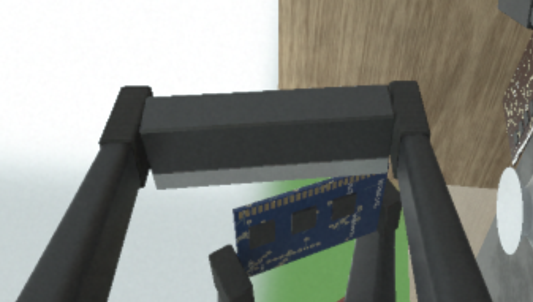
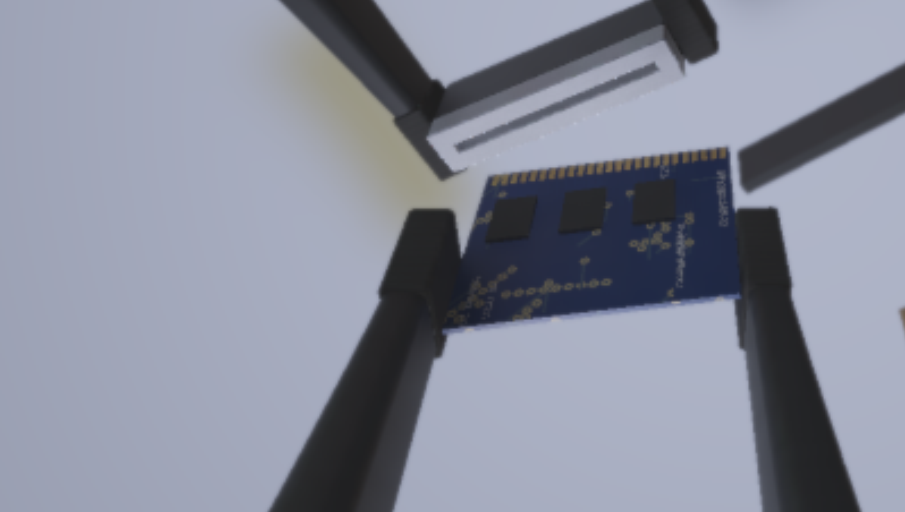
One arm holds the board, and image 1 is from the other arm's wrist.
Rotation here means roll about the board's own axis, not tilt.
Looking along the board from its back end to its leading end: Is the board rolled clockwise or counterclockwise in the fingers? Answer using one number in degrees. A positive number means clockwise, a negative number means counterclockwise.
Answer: -10
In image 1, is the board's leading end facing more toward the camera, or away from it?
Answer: Toward
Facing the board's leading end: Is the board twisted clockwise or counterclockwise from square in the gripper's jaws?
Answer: Clockwise
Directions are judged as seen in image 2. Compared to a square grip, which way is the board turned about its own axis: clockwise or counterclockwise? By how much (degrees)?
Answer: 10° counterclockwise
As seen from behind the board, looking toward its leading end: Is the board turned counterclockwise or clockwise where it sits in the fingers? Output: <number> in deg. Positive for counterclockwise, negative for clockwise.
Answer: +10
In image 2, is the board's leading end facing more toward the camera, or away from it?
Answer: Away
